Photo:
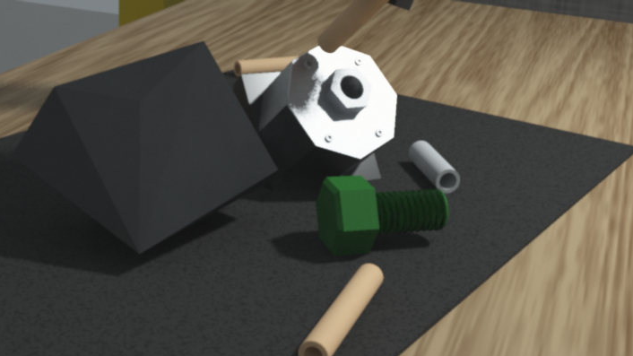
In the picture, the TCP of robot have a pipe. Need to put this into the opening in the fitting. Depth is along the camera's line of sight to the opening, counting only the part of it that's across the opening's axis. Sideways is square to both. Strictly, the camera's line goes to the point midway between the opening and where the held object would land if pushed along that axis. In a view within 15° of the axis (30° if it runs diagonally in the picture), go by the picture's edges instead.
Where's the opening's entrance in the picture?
(351, 87)
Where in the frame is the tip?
(327, 43)
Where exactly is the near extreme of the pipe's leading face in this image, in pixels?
(321, 49)
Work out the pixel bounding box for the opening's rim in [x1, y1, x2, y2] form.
[340, 75, 363, 98]
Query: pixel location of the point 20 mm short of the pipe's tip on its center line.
(346, 25)
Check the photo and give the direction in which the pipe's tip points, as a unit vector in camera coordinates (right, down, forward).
[-0.49, 0.29, 0.82]
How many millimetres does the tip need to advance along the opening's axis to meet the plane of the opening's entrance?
2.5 mm
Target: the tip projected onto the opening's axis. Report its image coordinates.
(354, 85)
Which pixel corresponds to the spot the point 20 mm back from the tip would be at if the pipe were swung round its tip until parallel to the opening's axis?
(345, 25)
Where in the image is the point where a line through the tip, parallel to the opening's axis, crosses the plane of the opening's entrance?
(325, 45)
